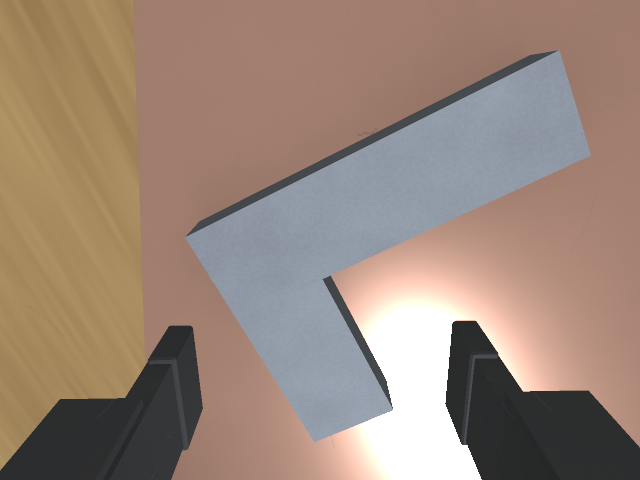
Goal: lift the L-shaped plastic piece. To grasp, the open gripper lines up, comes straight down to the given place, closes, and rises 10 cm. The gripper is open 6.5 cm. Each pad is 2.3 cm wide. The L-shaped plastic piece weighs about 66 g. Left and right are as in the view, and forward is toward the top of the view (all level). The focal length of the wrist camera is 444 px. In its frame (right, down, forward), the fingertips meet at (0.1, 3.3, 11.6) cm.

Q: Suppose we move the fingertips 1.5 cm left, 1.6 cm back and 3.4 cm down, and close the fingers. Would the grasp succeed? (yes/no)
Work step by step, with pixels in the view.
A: Open fingertips: (185, 349) and (373, 345)
Their height above the table: 0.1 cm
Way in: a finger hits the L-shaped plastic piece at (381, 405).
Answer: no

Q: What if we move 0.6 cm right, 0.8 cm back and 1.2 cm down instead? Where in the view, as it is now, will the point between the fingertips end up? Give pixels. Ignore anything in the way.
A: (343, 364)

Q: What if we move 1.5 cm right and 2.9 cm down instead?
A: (369, 312)

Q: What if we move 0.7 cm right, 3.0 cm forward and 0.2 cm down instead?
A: (350, 254)

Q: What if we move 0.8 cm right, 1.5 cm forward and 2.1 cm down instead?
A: (349, 281)

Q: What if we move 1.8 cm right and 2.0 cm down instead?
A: (380, 327)
